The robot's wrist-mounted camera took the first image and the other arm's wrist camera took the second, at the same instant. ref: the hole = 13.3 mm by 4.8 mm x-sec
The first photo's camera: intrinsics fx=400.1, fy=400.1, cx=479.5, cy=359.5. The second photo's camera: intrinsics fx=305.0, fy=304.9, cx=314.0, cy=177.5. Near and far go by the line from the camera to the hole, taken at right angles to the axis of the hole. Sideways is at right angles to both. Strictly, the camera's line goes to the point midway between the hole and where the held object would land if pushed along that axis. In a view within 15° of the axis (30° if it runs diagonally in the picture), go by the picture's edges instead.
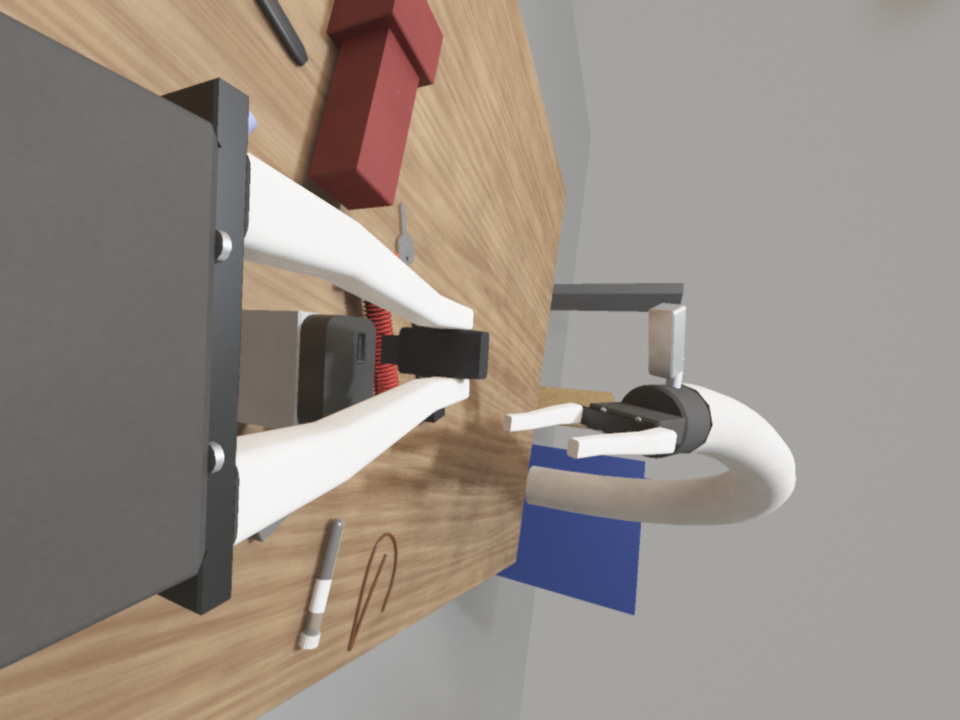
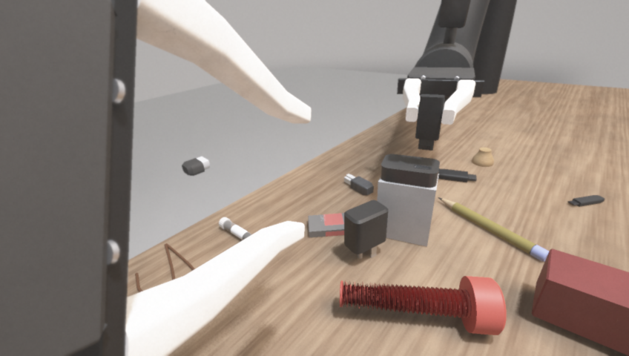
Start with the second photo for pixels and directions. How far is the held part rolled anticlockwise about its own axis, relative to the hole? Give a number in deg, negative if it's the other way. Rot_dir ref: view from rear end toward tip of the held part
0

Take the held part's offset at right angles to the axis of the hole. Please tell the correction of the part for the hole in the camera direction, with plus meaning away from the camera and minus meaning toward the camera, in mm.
-5 mm

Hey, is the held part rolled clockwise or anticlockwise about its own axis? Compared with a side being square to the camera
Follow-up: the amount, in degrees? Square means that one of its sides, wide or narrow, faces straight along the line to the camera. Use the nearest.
Can't tell exactly from this view: somewhere between 12° clockwise and 19° anticlockwise. A closer look or another angle would help.

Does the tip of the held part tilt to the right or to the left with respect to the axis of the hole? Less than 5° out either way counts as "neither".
neither

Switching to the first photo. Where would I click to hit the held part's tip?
[383, 348]

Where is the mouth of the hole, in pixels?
[361, 347]

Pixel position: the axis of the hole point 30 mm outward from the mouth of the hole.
[417, 351]

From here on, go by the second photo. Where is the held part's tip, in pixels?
[425, 149]

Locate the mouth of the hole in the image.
[422, 167]

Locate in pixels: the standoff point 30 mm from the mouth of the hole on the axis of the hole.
[426, 136]

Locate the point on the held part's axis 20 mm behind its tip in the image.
[428, 127]

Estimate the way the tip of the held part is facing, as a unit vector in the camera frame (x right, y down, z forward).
[0.05, 0.88, 0.48]

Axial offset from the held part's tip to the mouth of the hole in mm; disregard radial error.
16 mm

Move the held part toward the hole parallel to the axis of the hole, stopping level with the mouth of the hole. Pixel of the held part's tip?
[423, 165]

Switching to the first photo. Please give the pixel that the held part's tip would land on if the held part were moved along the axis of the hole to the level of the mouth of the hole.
[354, 347]
